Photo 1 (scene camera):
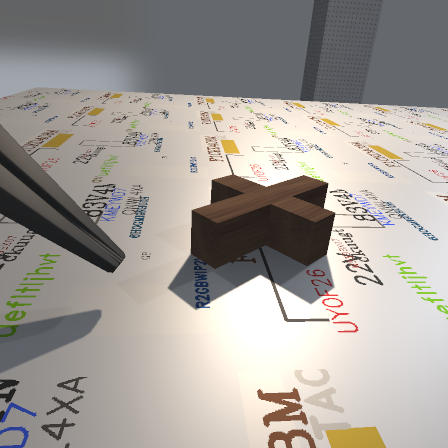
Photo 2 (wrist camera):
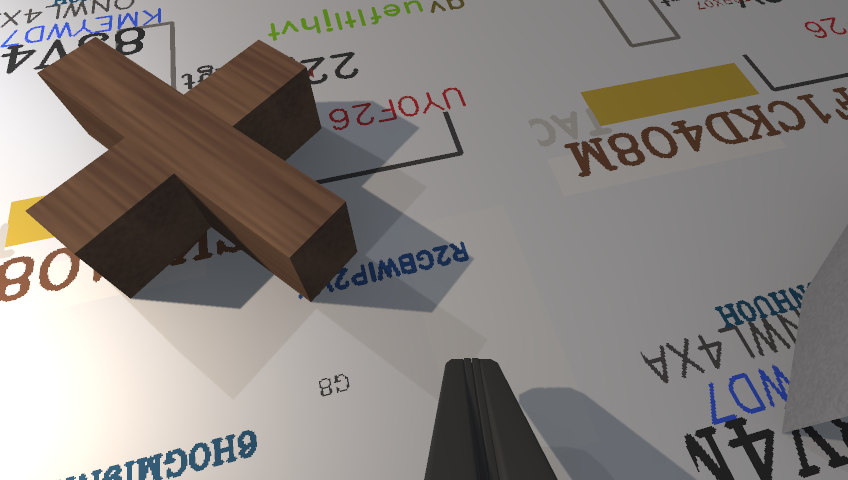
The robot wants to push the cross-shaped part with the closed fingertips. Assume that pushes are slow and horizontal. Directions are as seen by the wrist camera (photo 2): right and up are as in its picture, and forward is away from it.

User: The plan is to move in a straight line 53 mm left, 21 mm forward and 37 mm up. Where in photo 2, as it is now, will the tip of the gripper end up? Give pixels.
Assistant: (239, 189)

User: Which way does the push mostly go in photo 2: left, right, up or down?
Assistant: left

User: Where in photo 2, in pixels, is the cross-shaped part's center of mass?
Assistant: (197, 162)

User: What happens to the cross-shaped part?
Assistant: It slides along with almost no turn.

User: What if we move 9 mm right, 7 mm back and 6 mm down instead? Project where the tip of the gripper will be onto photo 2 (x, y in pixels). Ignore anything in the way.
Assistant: (522, 408)
